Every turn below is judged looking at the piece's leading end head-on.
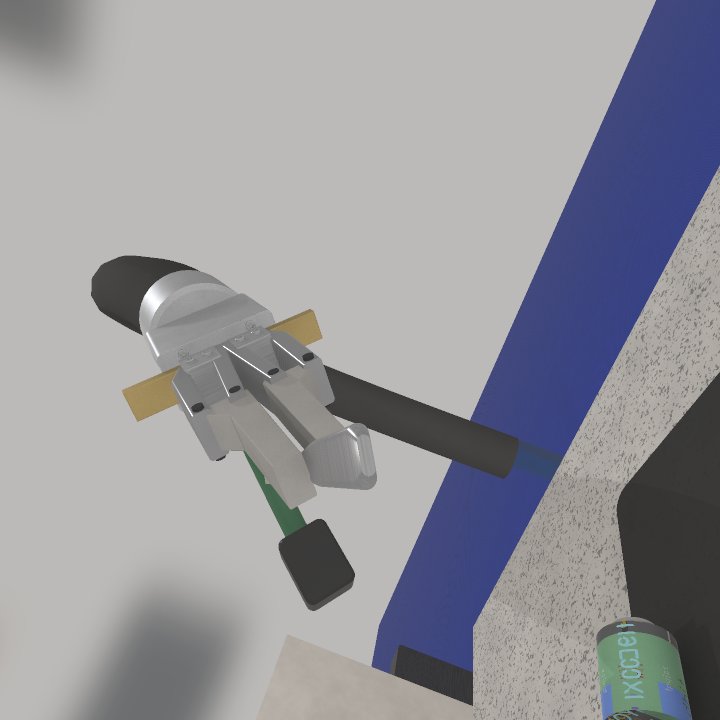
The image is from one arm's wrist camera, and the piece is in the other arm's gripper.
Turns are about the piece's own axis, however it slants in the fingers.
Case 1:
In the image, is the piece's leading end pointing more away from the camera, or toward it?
Toward
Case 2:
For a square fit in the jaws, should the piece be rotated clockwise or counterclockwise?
Counterclockwise
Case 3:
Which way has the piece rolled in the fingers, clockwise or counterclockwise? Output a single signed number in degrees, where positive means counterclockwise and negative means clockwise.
-17
